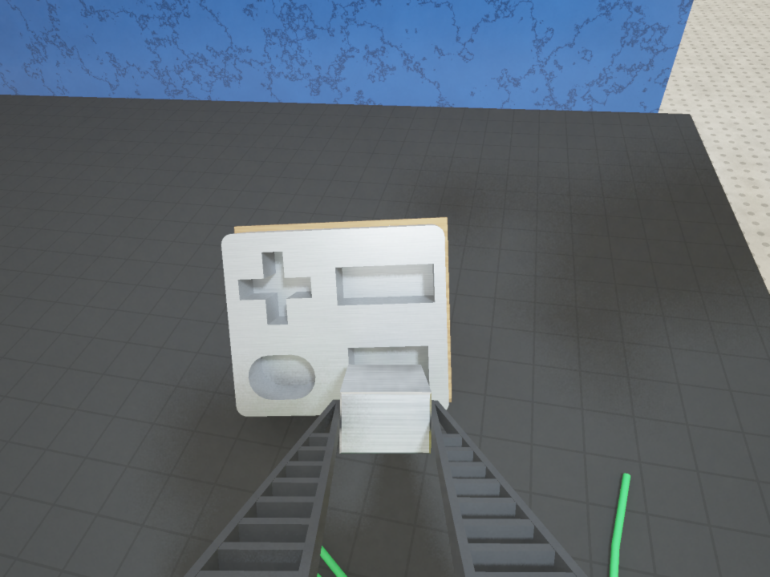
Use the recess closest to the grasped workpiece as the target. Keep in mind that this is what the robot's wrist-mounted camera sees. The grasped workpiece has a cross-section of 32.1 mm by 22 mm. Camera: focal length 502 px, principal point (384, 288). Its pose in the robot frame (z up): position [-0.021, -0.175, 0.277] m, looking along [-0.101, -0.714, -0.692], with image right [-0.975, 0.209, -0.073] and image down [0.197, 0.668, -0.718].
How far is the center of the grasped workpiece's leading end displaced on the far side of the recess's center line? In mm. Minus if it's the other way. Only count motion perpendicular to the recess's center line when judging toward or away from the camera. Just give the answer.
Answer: 2.4

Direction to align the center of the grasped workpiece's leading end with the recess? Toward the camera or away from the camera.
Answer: toward

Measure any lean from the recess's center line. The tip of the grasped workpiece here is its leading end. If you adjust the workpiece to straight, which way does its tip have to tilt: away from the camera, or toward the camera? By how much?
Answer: Toward the camera, 6.2 degrees

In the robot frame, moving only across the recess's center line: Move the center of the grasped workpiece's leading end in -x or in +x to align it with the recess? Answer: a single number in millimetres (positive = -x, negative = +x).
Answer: 1.7

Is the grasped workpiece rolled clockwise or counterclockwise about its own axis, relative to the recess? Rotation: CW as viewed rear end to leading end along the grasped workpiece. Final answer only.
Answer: clockwise

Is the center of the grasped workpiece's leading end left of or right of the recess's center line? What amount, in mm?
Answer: 0.9 mm left

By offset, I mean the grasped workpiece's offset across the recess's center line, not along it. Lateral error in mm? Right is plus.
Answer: -0.9 mm

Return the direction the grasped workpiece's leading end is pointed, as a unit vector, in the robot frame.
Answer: [-0.10, -0.75, -0.65]

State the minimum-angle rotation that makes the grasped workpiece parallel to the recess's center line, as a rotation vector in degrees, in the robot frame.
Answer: [-5, 4, -4]

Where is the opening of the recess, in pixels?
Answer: (389, 375)

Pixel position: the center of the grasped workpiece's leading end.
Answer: (384, 388)

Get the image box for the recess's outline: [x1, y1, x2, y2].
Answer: [347, 345, 429, 403]

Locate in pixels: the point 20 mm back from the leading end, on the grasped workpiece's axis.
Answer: (384, 401)

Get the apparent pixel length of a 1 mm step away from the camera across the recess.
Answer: 2.1

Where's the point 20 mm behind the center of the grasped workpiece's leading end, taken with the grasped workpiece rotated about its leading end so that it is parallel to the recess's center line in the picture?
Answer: (381, 406)

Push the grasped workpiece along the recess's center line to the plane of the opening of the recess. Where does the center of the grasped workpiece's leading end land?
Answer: (386, 379)
